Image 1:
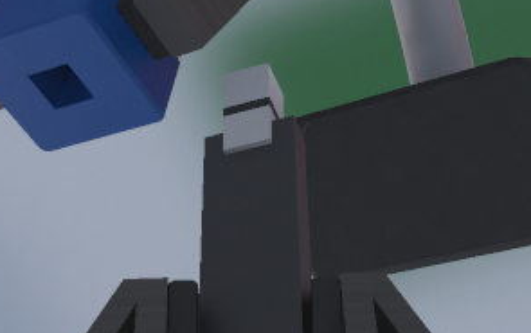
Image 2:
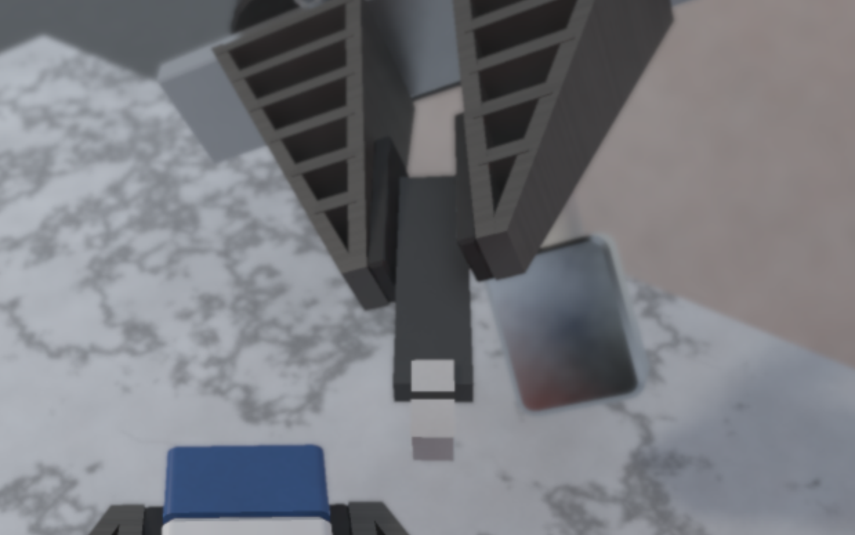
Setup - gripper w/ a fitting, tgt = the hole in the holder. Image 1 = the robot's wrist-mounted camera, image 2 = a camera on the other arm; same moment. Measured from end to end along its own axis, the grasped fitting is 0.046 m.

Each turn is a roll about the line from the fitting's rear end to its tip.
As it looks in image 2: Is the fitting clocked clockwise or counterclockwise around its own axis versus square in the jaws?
Clockwise

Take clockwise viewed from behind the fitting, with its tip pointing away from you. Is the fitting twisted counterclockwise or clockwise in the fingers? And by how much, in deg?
Counterclockwise, 18°

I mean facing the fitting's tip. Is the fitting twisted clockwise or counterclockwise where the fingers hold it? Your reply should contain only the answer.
Clockwise
